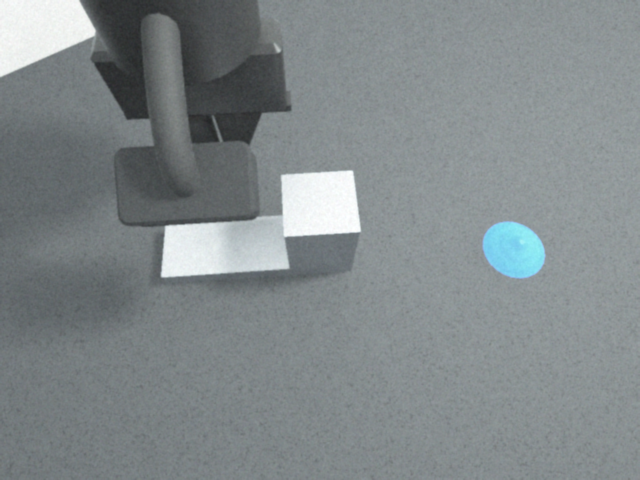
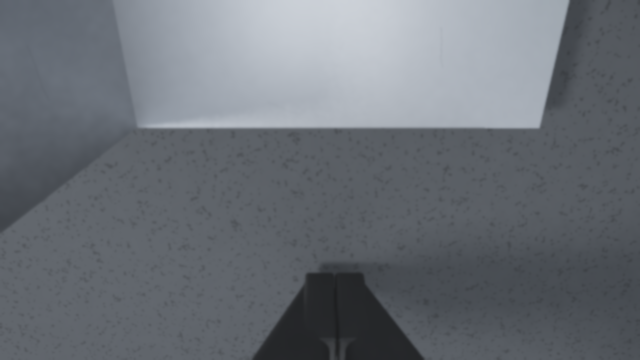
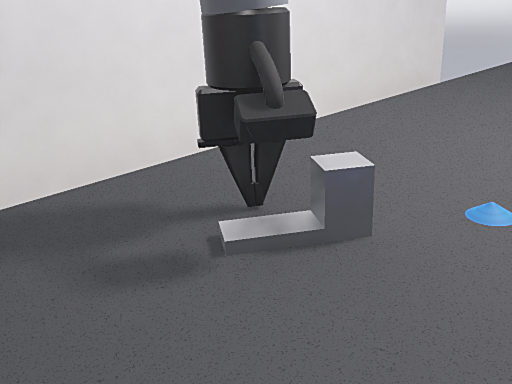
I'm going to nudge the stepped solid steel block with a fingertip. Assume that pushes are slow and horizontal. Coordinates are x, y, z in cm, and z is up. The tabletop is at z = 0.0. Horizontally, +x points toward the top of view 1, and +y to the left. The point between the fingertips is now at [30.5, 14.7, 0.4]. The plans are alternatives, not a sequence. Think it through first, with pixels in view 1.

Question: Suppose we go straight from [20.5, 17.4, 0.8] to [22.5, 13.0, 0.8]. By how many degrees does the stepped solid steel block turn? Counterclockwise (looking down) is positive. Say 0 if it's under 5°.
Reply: Center of mass: [291, 233]
Path: [171, 294] to [243, 264]
The line of the push goes through the center of mass.
The fingertip meets that side 69° from head-on, so it slides along it, and the force ends up left of the center of mass.
That turns it clockwise.
Answer: -13

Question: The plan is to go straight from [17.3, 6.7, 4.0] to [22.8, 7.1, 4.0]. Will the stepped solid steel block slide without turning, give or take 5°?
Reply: Center of mass: [291, 233]
Path: [342, 334] to [333, 241]
Looking along the push, its line passes 2.5 cm right of the center of mass.
Pushing on the right turns it counterclockwise.
Answer: No.
